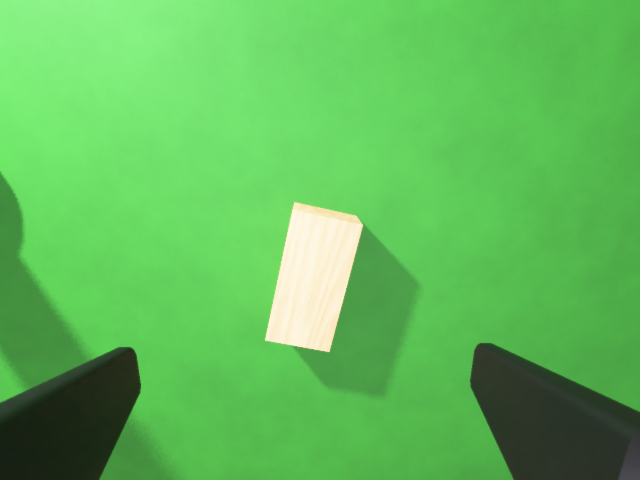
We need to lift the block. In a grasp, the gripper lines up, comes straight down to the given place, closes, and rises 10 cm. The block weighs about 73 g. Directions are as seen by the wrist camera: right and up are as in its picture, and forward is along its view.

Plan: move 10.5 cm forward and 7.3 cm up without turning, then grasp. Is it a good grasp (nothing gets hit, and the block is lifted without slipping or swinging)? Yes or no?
No

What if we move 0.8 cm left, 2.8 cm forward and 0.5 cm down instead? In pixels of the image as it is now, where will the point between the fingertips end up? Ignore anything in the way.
(289, 354)

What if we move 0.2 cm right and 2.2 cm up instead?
(313, 301)

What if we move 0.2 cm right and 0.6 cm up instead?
(312, 350)

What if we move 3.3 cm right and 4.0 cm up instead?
(411, 243)
